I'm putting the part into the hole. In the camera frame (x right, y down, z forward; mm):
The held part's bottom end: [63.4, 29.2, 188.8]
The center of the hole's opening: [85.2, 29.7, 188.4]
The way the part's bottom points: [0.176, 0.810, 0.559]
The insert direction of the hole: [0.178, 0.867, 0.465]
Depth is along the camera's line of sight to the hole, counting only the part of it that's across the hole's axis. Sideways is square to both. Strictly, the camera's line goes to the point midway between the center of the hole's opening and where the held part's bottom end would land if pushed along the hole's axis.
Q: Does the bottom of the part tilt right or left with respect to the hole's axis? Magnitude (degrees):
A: left, 2°

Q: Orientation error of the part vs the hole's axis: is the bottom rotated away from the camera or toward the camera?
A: away

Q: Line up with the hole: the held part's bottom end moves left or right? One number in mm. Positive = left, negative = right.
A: -20.4
